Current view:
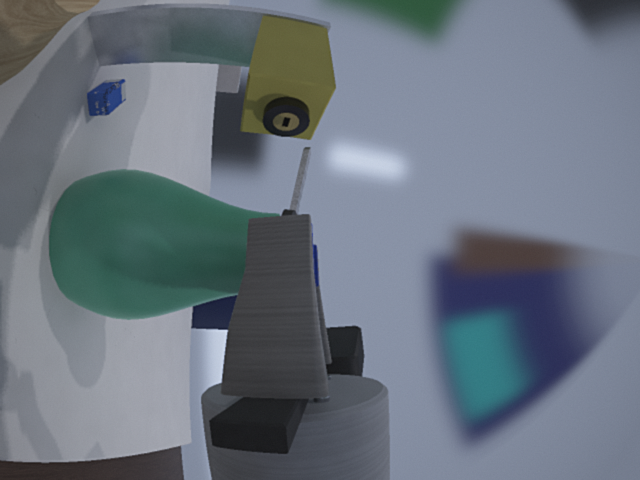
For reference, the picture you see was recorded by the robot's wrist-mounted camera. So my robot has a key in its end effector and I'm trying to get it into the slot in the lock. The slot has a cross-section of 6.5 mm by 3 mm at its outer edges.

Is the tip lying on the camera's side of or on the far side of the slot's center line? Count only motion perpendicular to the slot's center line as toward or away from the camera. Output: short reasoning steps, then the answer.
Tip at (308,148), slot at (286,122)
Gap along the axis ≈ 12.8 mm
Pushed straight in, it lands at (307,127)
Its miss has a component of 5.9 px away from the camera
Scale that way ≈ 1.42 px/mm
Offset = 5.9 / 1.42 = 4.2 mm
Final answer: Far side
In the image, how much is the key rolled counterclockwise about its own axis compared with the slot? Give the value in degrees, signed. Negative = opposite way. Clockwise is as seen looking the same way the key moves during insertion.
21
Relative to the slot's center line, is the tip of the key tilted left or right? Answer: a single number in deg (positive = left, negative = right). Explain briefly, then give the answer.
Tip at (308,148)
30 mm back along its center line: (294,207)
If it were straight, that would be at (310,207)
The difference has a component of 15.2 px left
At about 2.49 px/mm, that's 15.2 / 2.49 = 6.1 mm
Its back end leans asin(6.1 / 30) = 12° that way, so its tip points right
Final answer: -12
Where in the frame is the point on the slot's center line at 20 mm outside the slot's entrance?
(285,155)
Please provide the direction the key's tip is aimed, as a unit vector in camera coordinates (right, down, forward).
[0.16, -0.94, 0.29]
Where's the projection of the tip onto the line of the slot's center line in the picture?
(285,142)
